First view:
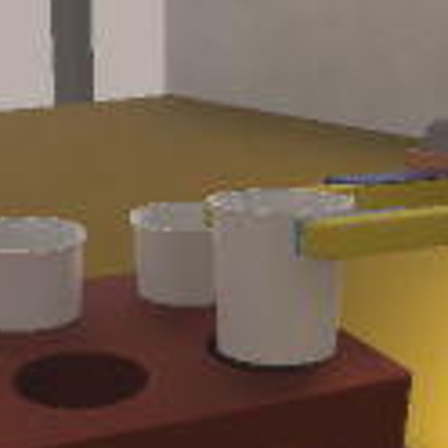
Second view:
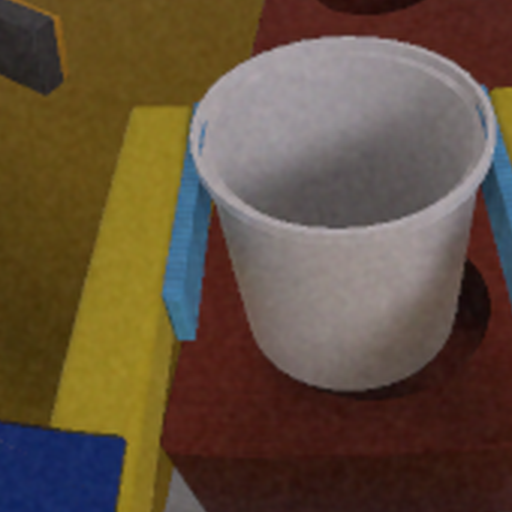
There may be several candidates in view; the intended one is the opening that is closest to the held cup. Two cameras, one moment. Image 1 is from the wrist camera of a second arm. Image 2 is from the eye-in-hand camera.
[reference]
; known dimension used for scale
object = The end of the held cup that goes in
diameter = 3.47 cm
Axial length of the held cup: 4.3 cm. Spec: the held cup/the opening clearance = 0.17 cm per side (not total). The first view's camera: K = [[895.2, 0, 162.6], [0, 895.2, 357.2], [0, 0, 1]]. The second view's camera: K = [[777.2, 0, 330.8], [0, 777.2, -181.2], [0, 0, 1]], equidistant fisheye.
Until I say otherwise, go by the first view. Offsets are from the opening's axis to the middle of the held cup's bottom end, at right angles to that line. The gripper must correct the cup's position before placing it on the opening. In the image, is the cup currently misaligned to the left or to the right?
To the right

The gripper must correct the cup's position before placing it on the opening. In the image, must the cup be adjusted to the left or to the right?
To the left

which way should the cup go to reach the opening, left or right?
left

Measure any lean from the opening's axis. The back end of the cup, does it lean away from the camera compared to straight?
Yes

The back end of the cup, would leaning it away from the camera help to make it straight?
No

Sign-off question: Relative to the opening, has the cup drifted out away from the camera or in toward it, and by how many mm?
In toward the camera, 3.6 mm

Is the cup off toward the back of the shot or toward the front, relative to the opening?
Toward the front
